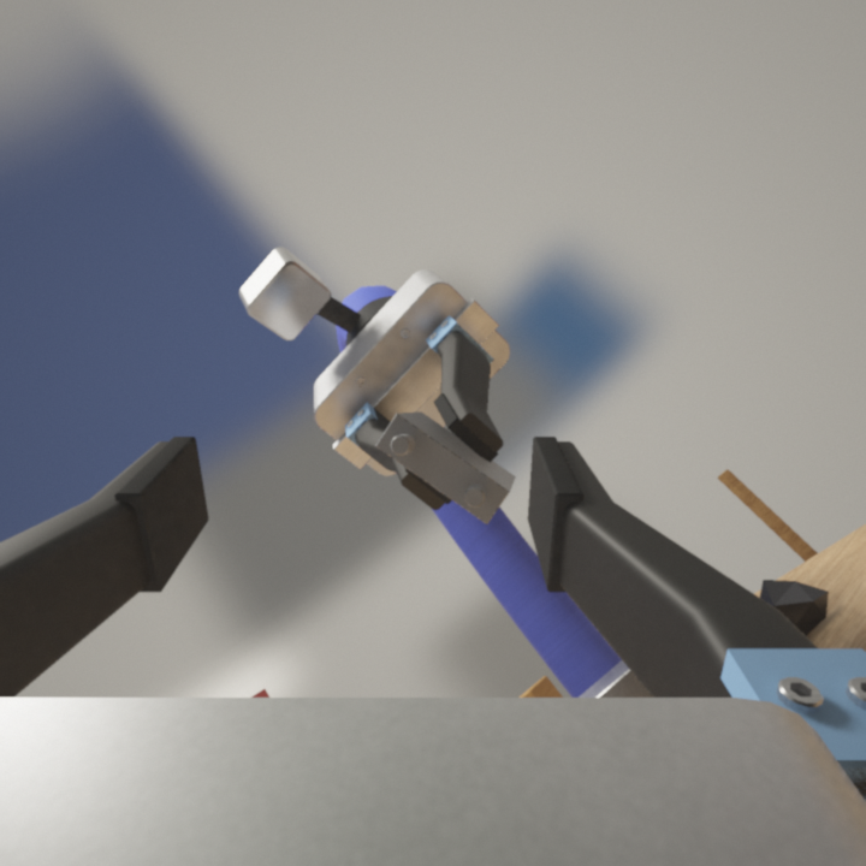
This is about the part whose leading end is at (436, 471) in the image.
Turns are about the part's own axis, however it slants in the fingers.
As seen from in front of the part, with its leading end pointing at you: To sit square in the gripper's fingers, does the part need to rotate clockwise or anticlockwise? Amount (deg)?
clockwise, 11°
